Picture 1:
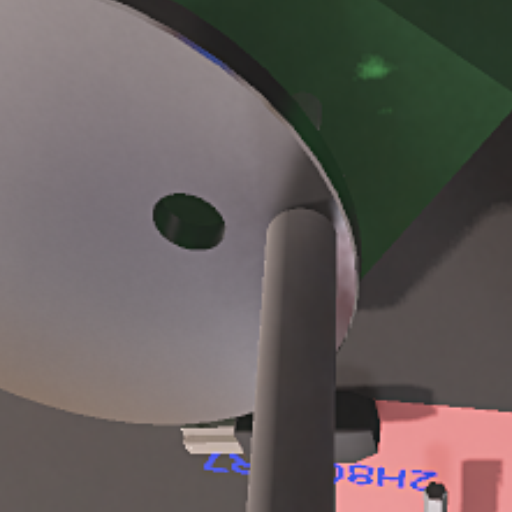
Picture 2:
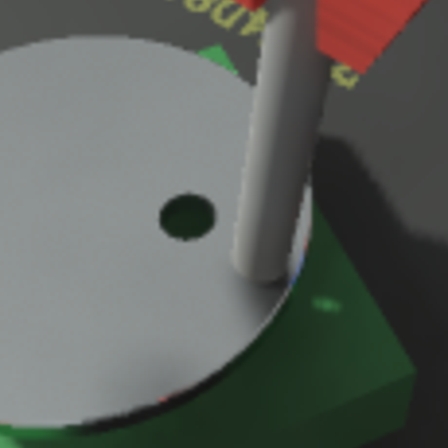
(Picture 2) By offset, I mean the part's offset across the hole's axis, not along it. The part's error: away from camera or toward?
Toward the camera.
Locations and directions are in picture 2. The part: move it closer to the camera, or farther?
Farther
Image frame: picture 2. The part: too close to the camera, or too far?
Too close
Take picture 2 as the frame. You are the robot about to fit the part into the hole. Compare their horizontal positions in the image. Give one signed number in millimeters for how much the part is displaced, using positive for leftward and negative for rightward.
-11 mm
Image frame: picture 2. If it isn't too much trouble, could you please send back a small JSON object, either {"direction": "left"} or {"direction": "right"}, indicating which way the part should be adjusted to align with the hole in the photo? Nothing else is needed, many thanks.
{"direction": "left"}
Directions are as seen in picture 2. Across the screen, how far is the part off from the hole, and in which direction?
11 mm to the right
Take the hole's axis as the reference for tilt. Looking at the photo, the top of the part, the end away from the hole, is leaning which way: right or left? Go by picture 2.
right
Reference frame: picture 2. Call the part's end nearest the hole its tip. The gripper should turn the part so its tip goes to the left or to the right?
So the tip goes to the right.
